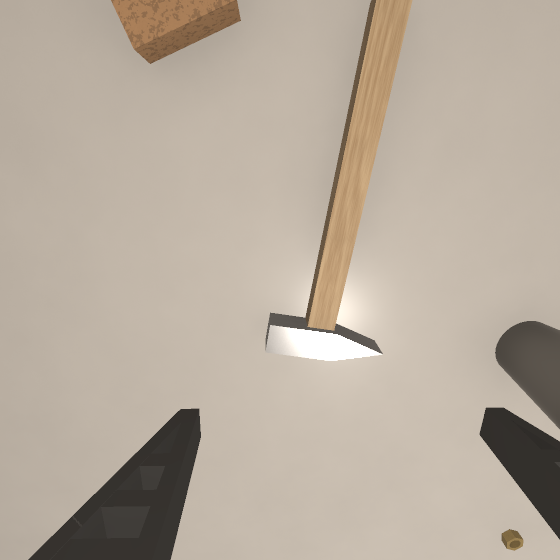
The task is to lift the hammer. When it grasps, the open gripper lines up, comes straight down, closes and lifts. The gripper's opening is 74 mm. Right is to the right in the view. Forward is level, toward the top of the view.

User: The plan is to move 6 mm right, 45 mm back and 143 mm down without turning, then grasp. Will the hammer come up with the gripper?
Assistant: No

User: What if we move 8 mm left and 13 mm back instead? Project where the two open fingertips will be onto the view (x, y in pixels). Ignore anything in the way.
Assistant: (172, 463) and (444, 460)

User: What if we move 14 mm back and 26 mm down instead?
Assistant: (217, 401) and (429, 400)
